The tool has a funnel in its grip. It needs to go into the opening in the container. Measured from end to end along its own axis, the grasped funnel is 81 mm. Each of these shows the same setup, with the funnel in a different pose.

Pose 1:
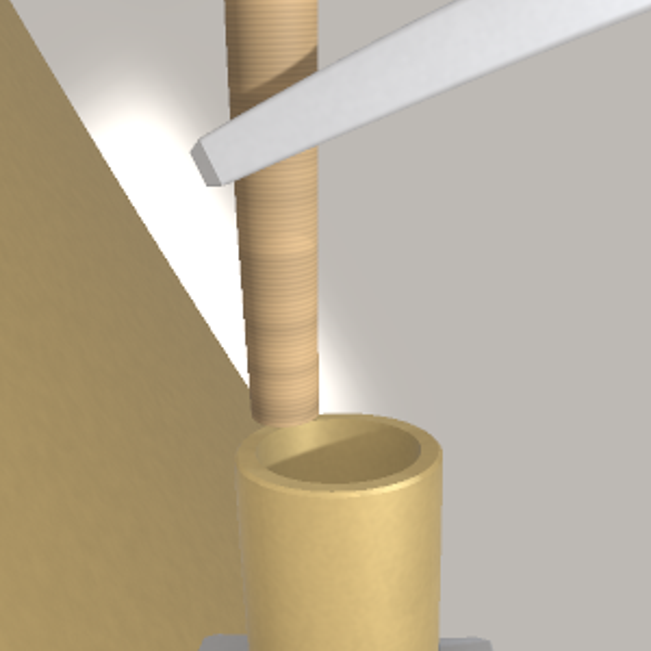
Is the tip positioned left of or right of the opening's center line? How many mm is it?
Left, 5 mm

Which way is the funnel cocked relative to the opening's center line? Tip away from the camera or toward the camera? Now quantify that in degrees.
Away, 4°
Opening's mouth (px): (338, 448)
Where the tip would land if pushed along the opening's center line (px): (286, 448)
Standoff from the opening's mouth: 4 mm

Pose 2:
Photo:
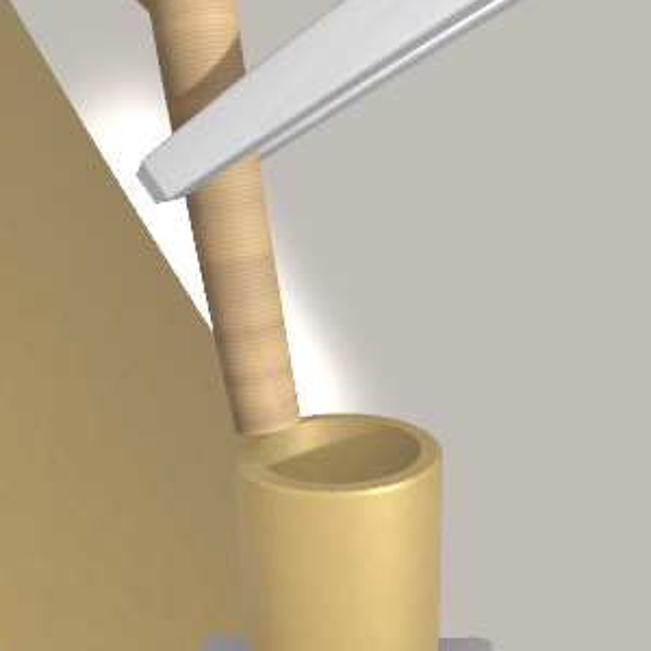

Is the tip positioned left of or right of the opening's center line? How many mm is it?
Left, 7 mm

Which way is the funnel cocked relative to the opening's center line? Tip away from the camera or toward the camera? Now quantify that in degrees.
Toward, 7°
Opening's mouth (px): (338, 448)
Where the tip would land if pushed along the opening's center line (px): (269, 446)
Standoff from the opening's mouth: 2 mm

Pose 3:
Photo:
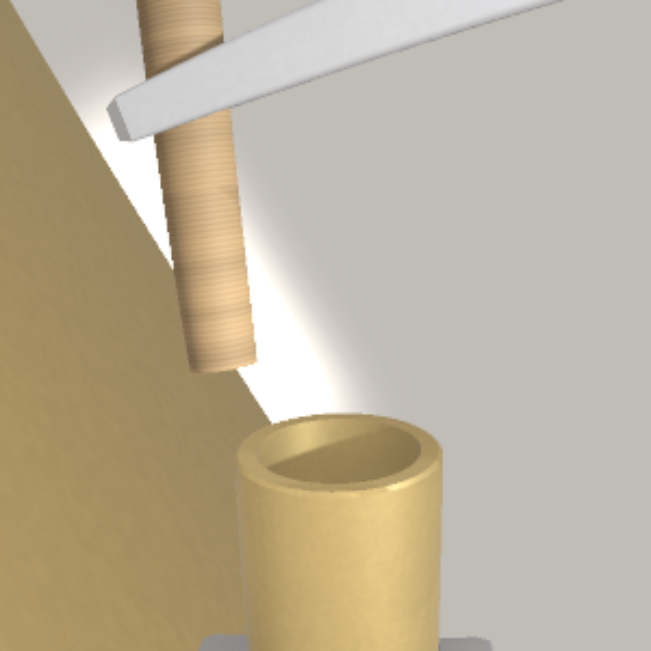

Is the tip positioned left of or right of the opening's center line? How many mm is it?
Left, 11 mm

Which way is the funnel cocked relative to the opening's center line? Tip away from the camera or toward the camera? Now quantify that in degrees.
Toward, 8°
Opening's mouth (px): (338, 448)
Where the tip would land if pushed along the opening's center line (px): (229, 449)
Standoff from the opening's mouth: 9 mm

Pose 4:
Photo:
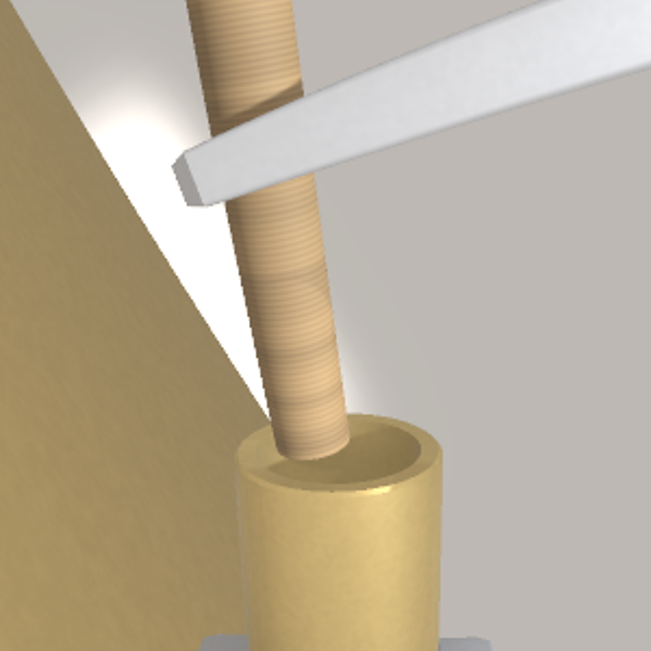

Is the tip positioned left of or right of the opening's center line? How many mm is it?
Left, 2 mm

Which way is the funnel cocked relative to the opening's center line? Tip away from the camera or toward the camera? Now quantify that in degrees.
Away, 5°
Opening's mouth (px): (338, 448)
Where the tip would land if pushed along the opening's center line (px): (314, 485)
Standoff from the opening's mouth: 4 mm

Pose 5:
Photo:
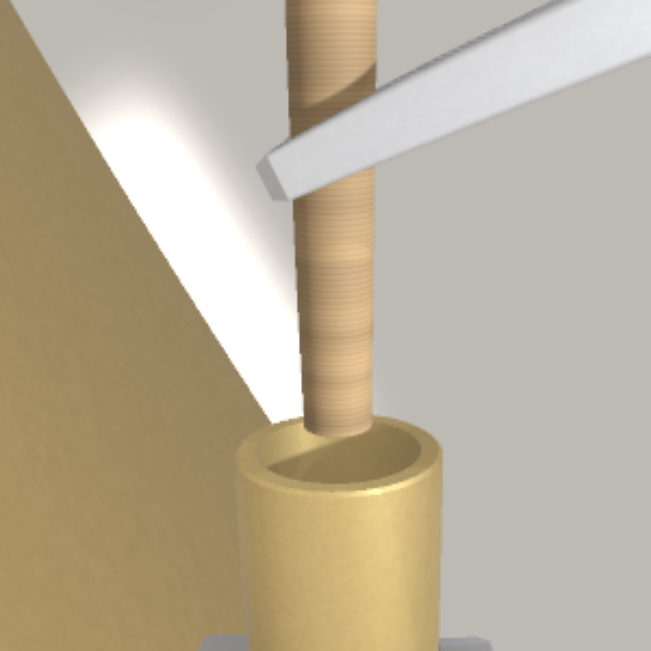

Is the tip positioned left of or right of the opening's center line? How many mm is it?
0 mm

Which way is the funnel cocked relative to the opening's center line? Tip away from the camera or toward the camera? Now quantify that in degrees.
0°
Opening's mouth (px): (338, 448)
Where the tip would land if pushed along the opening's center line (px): (338, 448)
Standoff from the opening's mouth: 3 mm

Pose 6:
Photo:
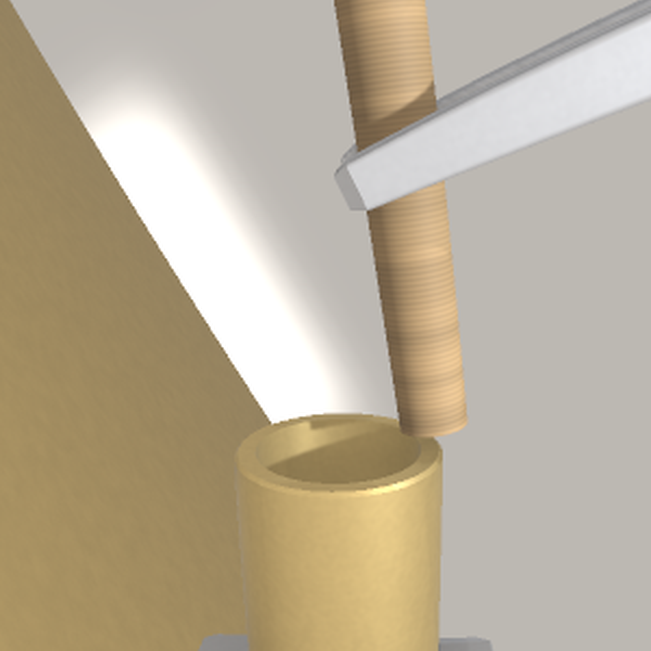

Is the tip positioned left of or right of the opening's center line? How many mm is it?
Right, 10 mm

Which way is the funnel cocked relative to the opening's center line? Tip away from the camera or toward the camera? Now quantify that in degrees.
Toward, 2°
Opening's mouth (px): (338, 448)
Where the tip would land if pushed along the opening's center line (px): (433, 447)
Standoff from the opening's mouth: 2 mm
